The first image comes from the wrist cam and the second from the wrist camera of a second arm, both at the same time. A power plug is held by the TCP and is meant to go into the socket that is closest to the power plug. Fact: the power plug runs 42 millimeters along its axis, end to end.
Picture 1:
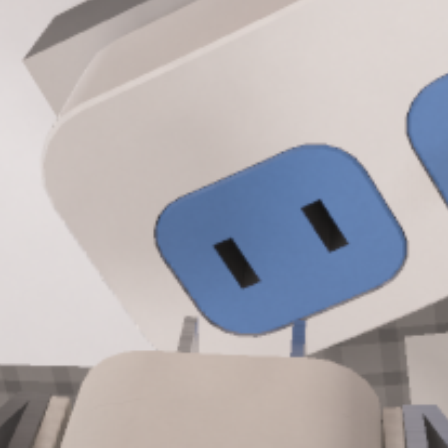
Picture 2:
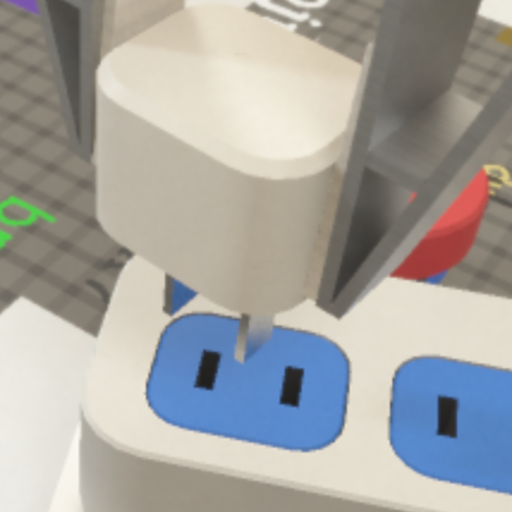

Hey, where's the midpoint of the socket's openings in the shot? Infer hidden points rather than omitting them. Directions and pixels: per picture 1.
(280, 245)

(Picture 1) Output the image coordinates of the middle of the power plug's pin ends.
(246, 337)

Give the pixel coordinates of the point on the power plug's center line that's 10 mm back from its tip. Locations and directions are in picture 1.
(238, 388)

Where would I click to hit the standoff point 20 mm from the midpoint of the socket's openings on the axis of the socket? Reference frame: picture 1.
(269, 333)

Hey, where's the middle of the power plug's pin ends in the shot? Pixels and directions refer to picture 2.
(216, 326)

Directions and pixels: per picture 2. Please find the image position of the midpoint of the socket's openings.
(249, 377)

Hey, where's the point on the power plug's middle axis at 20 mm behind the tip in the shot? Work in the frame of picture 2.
(228, 220)

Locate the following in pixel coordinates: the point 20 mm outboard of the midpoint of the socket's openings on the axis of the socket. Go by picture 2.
(265, 281)

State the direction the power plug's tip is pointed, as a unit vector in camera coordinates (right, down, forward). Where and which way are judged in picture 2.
[-0.05, 0.72, 0.69]

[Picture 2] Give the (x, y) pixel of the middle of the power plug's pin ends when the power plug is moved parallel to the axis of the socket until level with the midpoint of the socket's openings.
(208, 387)

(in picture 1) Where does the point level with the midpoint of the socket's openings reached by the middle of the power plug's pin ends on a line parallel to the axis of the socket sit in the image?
(254, 281)

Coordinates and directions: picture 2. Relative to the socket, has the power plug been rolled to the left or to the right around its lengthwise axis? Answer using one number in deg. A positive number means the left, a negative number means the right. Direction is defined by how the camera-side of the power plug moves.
28

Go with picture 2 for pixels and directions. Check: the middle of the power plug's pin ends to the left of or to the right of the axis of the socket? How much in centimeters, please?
0.58 cm left

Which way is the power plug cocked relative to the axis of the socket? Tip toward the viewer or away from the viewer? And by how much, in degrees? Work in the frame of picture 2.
1° away

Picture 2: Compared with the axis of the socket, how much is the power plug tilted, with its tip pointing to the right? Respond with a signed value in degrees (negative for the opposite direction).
1

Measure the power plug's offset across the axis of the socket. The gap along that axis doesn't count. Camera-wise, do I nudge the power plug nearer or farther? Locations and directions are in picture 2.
farther

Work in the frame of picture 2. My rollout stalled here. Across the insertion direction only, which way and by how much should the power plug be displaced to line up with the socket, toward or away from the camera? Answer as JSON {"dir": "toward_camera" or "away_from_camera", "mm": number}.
{"dir": "away_from_camera", "mm": 3.1}

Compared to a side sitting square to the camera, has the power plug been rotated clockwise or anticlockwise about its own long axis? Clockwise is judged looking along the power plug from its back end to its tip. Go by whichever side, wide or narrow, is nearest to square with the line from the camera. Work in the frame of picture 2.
clockwise

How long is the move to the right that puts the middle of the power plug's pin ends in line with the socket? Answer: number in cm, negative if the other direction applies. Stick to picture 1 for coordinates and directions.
0.26

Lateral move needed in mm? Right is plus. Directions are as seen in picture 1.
2.6 mm
